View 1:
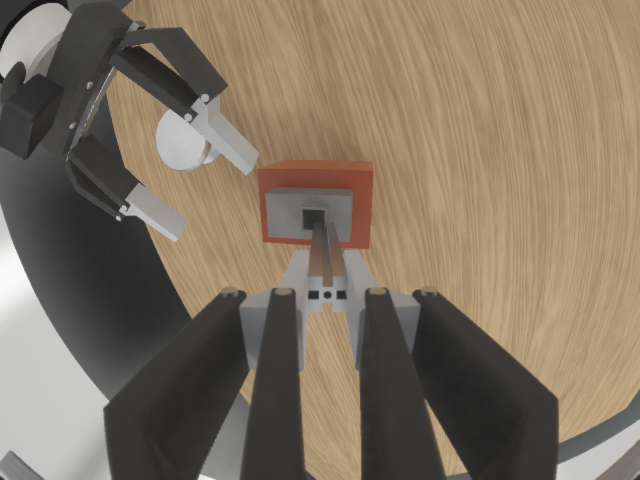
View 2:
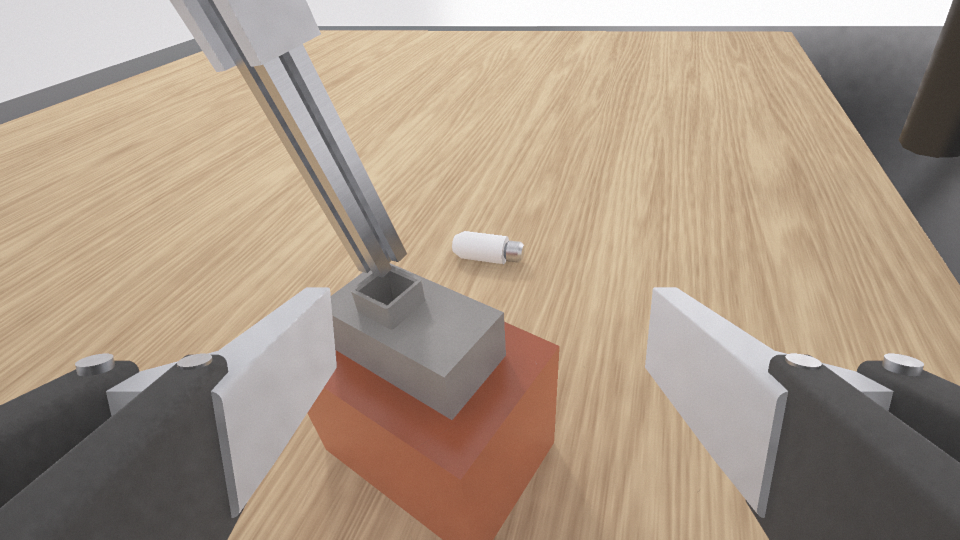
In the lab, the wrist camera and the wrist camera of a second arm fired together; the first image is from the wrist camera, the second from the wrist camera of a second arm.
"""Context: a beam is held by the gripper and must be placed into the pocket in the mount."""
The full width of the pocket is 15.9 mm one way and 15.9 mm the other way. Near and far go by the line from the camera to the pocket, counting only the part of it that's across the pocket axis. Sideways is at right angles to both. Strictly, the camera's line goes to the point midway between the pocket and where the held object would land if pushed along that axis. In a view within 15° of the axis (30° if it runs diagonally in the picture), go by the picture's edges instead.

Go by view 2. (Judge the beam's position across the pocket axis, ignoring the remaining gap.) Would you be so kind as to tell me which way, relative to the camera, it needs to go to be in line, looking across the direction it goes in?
Toward the camera

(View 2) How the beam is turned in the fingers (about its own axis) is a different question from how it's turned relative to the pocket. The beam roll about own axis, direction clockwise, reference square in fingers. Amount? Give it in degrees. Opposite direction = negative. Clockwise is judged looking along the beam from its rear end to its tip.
0

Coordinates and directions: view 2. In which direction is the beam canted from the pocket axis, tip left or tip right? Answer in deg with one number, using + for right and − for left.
+12

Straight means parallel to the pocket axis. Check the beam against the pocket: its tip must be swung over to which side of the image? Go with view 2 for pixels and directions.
Left

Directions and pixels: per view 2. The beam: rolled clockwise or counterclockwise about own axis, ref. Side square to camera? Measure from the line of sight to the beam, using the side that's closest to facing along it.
counterclockwise
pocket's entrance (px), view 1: [313, 220]
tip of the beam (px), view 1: [323, 231]
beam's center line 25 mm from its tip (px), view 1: [324, 240]
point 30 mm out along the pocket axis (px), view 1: [304, 234]
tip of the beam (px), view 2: [382, 262]
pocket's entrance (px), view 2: [386, 284]
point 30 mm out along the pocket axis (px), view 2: [370, 220]
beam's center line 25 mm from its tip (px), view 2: [355, 212]
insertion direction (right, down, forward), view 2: [0.07, 0.78, 0.62]
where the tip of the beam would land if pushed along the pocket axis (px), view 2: [384, 267]
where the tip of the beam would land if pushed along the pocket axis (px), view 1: [324, 230]
